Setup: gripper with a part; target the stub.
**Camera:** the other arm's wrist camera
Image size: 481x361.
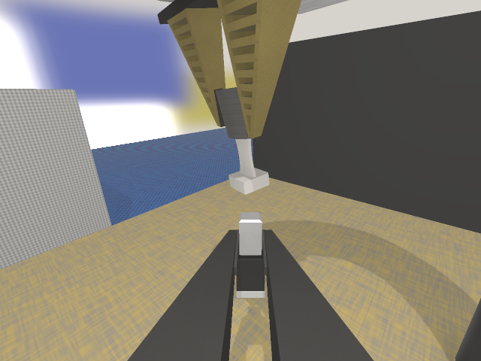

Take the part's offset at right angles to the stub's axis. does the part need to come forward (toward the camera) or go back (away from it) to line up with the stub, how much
forward, 10.7 mm
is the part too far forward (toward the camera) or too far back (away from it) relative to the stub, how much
too far back, 10.7 mm
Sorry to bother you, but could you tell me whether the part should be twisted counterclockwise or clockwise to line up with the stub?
Clockwise
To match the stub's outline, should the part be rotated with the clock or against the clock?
with
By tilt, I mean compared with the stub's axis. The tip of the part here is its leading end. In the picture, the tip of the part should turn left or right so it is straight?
left
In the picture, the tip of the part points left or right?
right
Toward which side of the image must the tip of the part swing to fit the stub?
Left
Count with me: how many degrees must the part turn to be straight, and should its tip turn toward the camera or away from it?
7 degrees, toward the camera.
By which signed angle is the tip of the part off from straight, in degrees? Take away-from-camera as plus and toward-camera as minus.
+7°
